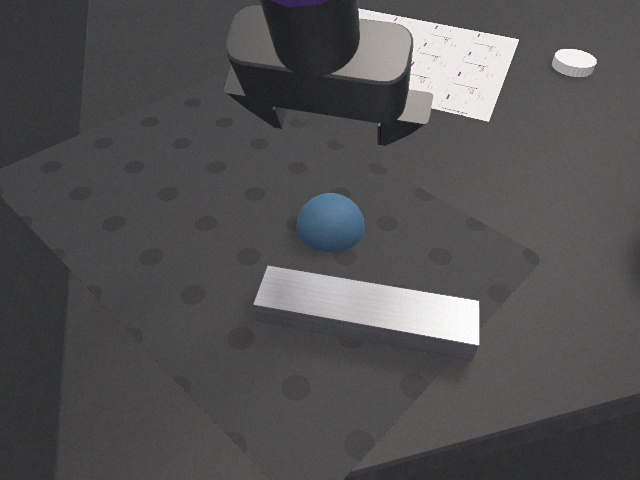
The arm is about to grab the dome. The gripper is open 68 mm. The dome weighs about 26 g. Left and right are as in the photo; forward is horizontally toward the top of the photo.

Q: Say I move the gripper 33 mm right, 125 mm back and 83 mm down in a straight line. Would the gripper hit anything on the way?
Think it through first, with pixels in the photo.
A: Path of the gripper's tip: (331, 125) to (381, 345)
Height above the table: 91 mm to 8 mm
After 127 mm, a finger hits the steel bar at (317, 305).
Answer: Yes
